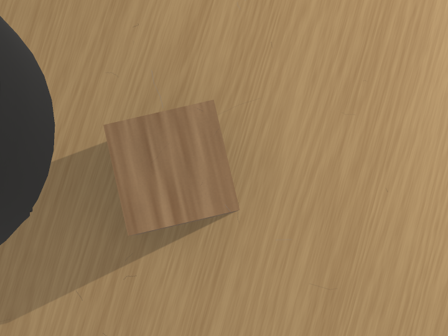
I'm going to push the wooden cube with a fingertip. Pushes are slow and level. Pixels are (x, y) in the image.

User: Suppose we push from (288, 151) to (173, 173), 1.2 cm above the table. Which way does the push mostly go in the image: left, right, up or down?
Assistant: left

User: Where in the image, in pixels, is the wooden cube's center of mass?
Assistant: (173, 171)

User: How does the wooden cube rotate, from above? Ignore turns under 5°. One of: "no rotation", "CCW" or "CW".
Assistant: no rotation
